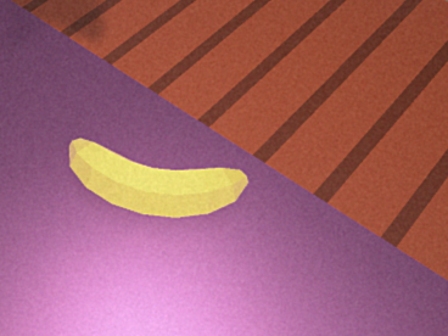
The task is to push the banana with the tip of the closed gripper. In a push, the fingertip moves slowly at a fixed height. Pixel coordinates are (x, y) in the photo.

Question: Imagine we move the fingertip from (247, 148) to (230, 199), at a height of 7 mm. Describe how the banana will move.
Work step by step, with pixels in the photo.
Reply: In the photo, it goes mostly down.
The center of mass is at (150, 182). Projected to the push's height, it's at (150, 187).
The push's line passes right of the center of mass.
Pushing down, right of the center of mass, turns it clockwise.
Answer: It slides, and turns clockwise by about 20° (seen from above).
